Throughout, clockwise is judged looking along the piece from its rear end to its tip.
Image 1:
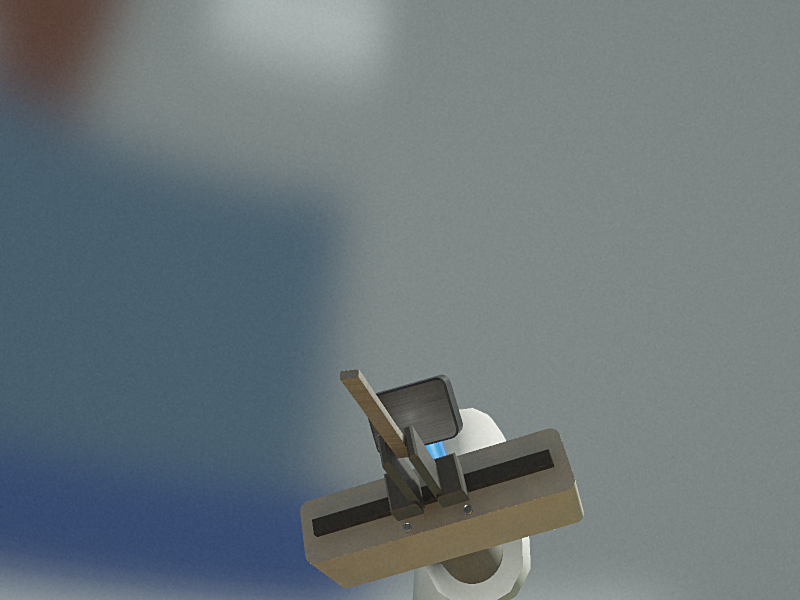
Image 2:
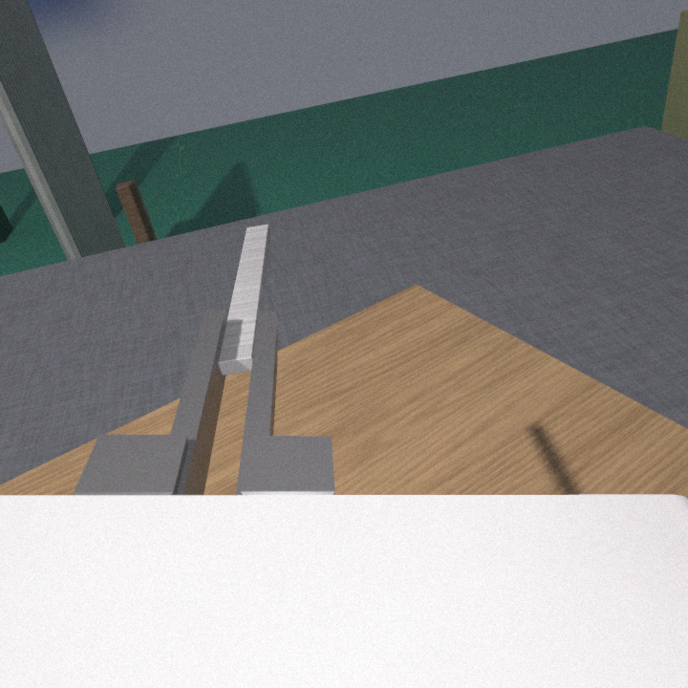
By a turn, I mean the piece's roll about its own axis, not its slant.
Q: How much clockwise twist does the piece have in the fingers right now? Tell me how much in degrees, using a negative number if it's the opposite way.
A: -13
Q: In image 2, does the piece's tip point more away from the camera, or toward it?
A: away
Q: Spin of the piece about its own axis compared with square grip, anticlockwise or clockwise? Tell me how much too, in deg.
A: anticlockwise, 13°
